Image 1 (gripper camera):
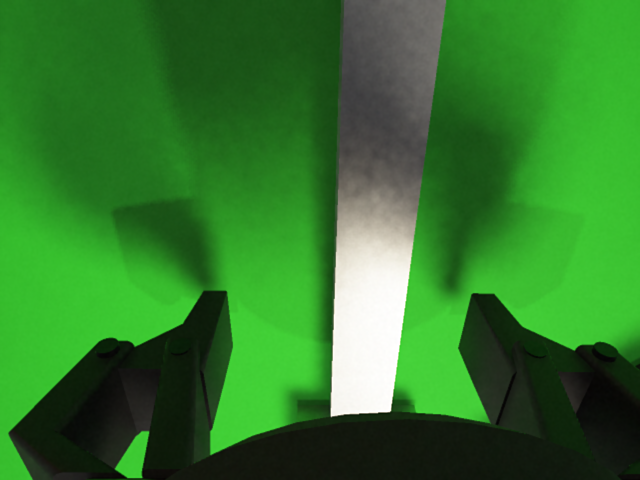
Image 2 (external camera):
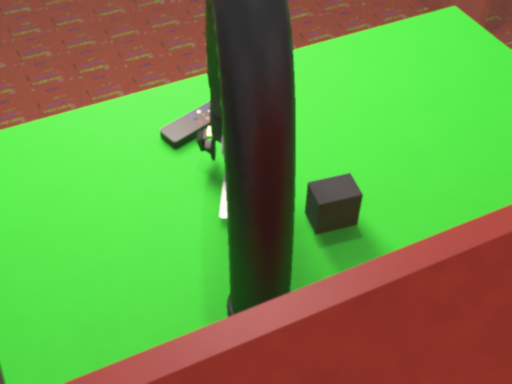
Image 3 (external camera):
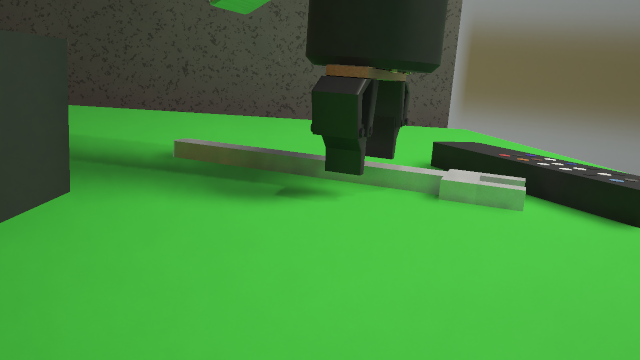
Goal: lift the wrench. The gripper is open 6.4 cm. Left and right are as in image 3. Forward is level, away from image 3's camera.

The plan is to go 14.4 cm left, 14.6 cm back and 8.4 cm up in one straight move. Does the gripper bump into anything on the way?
No
